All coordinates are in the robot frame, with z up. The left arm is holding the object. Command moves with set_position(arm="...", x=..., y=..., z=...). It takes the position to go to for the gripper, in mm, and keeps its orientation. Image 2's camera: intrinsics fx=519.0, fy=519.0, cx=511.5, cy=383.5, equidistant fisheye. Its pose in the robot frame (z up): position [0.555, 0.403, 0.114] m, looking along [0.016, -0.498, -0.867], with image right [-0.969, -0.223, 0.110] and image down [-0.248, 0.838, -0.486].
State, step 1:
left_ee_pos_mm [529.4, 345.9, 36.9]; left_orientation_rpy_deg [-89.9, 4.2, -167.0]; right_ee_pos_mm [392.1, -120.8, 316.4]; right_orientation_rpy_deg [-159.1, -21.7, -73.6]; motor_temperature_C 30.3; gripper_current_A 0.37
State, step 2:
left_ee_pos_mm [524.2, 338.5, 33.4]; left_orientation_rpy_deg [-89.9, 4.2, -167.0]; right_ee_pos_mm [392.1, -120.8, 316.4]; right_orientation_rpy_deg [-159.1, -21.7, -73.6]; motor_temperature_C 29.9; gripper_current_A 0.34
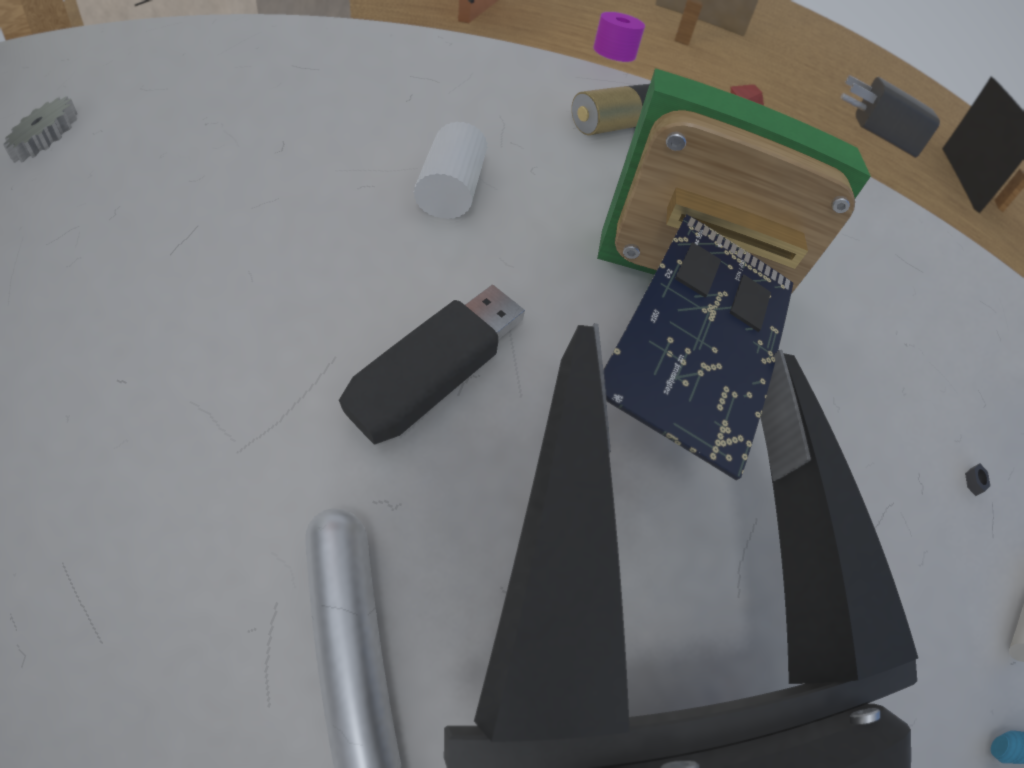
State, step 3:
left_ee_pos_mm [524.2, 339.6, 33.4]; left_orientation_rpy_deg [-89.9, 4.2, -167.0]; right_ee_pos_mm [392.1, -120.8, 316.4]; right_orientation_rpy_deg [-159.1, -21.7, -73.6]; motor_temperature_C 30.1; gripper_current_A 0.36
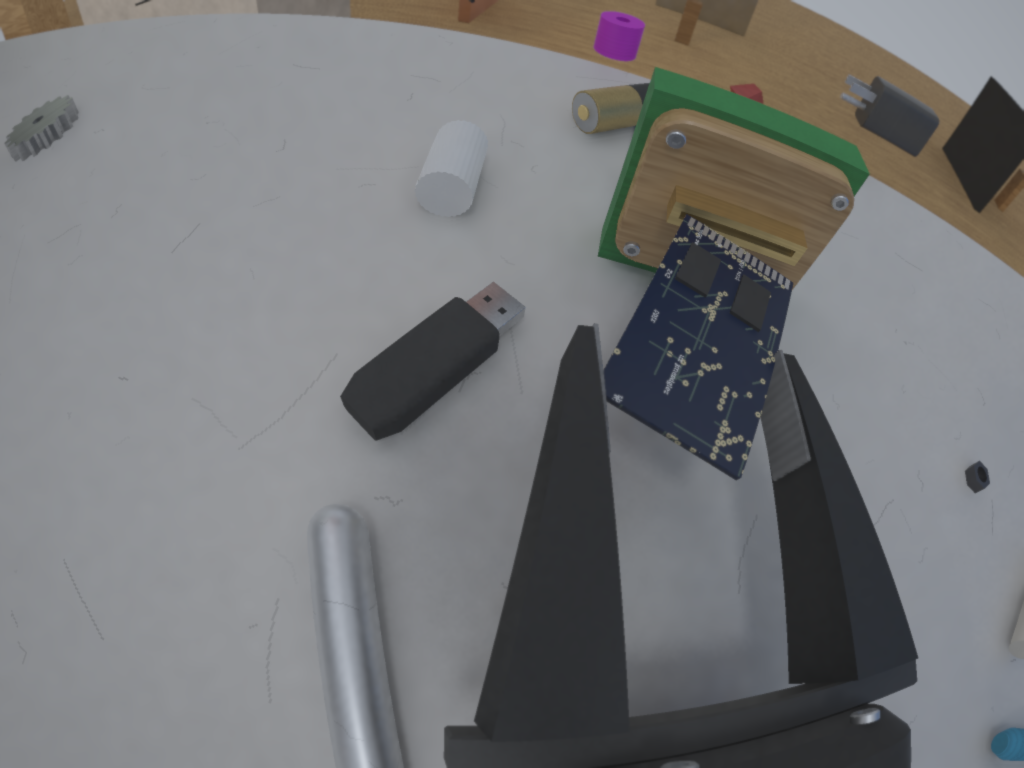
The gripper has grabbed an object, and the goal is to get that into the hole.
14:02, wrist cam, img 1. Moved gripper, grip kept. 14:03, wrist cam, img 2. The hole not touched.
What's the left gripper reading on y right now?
339.6 mm
